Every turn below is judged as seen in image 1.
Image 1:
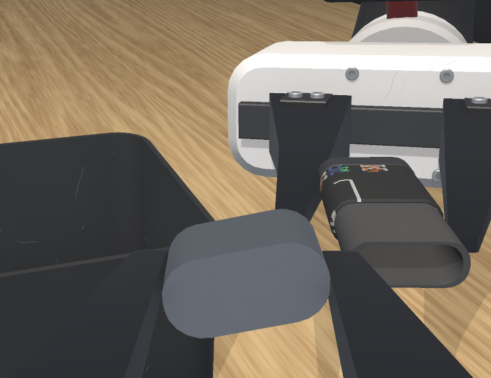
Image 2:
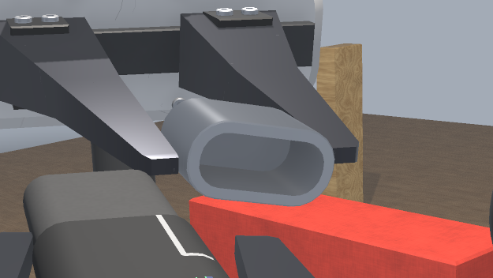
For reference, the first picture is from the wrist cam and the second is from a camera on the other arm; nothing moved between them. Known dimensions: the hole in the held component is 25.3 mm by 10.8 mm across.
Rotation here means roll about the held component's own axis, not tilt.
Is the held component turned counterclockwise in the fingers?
Yes
